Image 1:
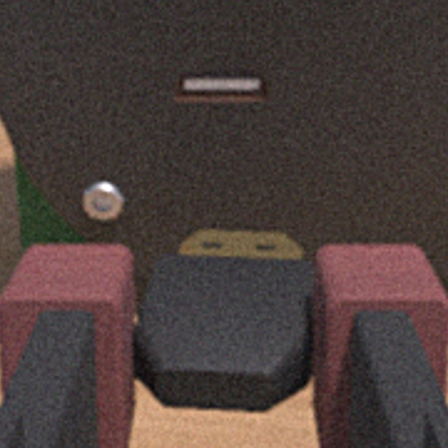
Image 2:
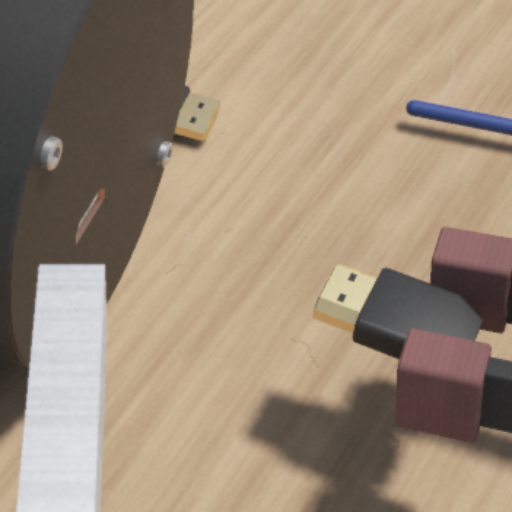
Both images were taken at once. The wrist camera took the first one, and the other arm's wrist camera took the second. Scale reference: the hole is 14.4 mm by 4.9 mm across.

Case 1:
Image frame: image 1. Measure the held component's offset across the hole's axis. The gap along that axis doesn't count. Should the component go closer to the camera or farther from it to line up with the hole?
Closer
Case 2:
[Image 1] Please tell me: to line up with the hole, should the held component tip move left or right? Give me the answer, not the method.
Left
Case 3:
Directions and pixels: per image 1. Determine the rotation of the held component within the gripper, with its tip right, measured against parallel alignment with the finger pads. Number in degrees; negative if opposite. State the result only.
5.4
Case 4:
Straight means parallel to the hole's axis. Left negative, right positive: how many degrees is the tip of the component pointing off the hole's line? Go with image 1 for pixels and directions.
3.8°
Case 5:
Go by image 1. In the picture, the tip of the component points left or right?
right
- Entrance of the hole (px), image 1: (221, 85)
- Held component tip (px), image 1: (241, 248)
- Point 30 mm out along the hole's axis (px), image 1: (215, 154)
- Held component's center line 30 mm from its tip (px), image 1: (216, 384)
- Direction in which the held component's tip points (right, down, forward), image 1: [0.09, -0.41, 0.91]
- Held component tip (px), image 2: (325, 287)
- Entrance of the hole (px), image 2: (90, 213)
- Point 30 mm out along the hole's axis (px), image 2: (225, 256)
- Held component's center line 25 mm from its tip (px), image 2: (443, 331)
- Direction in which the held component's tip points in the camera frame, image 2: [-0.90, -0.34, 0.27]
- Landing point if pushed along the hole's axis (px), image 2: (97, 214)
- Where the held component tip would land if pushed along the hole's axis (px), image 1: (246, 109)
